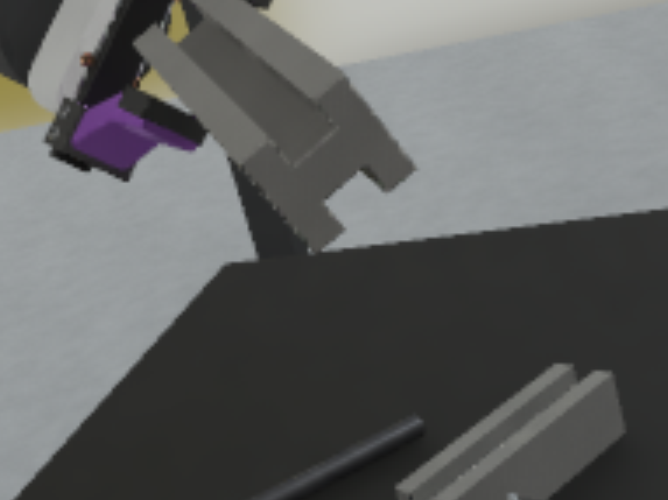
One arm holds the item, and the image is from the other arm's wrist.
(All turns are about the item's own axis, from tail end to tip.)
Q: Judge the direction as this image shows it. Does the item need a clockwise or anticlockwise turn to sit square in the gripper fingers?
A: Anticlockwise
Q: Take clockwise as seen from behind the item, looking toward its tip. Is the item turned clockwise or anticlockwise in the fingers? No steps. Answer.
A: Anticlockwise
